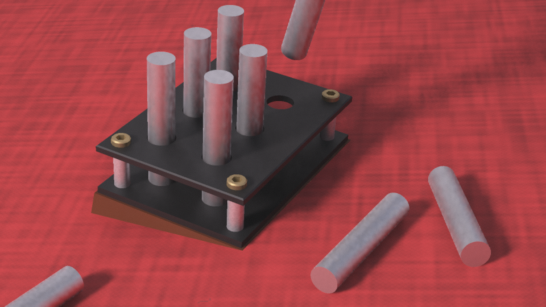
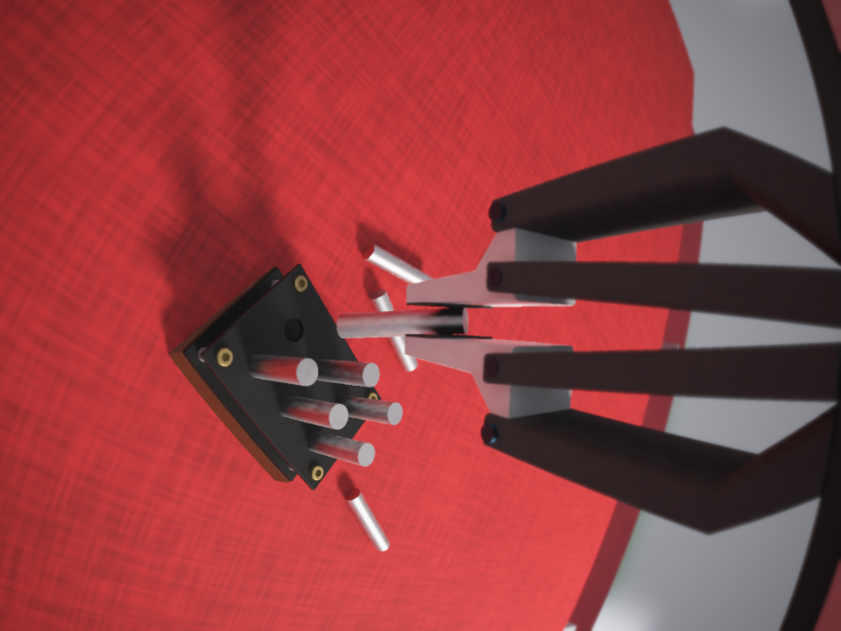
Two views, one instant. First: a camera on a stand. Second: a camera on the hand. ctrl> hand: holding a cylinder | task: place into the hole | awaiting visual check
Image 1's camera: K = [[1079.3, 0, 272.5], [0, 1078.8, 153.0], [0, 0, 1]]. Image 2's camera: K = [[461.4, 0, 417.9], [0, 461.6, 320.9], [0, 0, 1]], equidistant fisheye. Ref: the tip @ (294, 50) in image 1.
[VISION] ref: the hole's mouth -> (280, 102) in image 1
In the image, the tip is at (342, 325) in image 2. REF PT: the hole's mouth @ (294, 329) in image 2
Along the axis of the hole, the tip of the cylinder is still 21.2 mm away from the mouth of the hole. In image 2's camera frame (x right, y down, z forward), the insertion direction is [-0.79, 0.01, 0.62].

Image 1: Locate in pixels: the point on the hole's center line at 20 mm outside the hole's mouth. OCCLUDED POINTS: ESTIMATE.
(283, 47)
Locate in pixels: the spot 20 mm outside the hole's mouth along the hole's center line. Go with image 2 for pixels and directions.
(329, 330)
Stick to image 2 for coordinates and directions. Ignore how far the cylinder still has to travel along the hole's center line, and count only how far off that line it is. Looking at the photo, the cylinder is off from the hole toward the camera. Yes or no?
No
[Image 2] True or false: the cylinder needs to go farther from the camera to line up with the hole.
False
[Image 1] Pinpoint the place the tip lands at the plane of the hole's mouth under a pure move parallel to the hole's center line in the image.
(290, 108)
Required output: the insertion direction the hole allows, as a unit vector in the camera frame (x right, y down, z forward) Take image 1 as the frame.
[-0.05, 0.84, 0.54]
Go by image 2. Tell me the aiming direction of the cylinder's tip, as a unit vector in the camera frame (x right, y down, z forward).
[-0.95, 0.04, 0.31]
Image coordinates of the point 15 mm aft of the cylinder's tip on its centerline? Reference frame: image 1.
(305, 16)
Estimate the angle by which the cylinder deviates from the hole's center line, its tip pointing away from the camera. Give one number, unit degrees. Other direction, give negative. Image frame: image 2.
-20
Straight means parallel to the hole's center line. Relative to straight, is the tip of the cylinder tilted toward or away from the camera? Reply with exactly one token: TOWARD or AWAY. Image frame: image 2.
TOWARD
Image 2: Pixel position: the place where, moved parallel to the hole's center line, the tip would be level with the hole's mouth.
(304, 326)
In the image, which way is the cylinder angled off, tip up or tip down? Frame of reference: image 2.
Tip down
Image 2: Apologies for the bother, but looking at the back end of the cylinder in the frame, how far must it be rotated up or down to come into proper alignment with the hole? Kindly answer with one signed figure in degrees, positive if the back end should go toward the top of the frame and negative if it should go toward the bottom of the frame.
-2°
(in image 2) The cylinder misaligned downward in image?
No
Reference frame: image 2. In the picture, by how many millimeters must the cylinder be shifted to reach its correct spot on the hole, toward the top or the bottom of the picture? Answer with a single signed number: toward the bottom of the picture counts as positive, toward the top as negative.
+1 mm
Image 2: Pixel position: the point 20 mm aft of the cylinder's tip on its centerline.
(397, 323)
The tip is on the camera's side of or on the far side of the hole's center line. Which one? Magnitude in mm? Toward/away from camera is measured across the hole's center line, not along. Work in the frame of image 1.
4 mm to the camera's side
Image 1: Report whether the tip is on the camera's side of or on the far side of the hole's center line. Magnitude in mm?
4 mm to the camera's side
